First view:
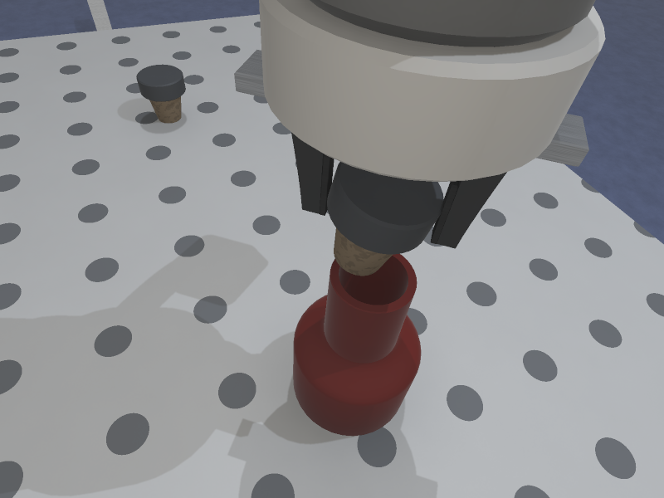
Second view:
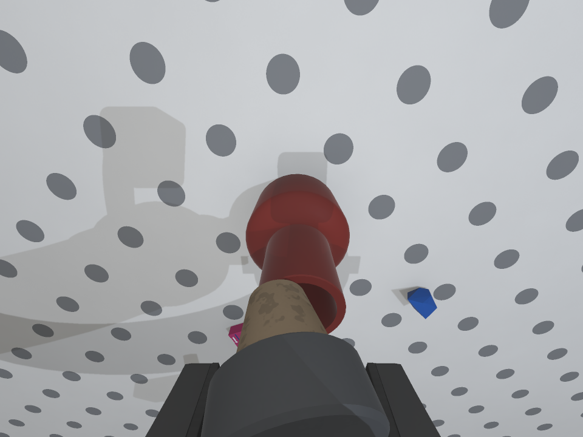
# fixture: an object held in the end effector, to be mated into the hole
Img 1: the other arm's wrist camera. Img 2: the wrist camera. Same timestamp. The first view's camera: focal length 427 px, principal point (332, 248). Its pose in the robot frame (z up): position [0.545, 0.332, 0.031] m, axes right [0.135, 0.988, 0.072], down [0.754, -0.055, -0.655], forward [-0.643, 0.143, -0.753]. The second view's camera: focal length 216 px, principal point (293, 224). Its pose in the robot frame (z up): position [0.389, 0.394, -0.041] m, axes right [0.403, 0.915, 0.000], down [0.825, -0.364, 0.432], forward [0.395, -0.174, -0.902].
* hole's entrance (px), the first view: (373, 275)
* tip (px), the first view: (358, 254)
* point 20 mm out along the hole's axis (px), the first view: (381, 241)
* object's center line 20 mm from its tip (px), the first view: (373, 222)
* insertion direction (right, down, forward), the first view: [-0.07, 0.65, 0.75]
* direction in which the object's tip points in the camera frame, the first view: [-0.23, 0.59, 0.78]
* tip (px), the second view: (277, 301)
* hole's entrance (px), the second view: (300, 311)
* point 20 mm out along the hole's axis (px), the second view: (302, 366)
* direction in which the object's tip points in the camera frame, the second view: [-0.17, -0.45, 0.88]
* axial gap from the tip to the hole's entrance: 1.8 mm
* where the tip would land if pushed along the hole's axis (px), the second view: (277, 297)
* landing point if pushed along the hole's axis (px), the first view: (357, 257)

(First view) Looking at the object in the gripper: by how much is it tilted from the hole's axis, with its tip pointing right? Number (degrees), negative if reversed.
-10

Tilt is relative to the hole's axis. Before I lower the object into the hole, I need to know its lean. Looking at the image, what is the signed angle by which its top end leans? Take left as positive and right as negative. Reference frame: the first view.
-10°

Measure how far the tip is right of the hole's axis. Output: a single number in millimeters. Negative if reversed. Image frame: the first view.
-7.7

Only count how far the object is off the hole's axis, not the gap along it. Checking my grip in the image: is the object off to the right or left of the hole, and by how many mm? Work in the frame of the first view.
Left, 7.7 mm

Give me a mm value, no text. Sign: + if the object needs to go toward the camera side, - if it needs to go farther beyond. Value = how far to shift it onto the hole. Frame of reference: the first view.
7.3

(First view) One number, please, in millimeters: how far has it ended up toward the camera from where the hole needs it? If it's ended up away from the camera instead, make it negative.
-7.3 mm

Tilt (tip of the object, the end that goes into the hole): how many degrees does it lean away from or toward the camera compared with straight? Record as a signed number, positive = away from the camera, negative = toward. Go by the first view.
2°

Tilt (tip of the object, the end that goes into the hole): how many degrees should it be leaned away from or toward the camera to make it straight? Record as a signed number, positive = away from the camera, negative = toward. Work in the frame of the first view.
-2°

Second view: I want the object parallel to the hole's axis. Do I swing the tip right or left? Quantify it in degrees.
10° right

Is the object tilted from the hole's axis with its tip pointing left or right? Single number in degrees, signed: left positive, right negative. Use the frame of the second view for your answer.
10

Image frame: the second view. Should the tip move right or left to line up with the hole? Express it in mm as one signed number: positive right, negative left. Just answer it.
8.3

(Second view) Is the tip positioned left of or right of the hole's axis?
left

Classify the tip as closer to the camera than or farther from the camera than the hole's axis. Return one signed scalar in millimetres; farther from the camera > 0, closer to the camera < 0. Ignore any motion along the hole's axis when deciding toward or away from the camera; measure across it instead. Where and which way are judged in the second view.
-6.6

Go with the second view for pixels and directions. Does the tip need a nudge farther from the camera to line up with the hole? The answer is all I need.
yes
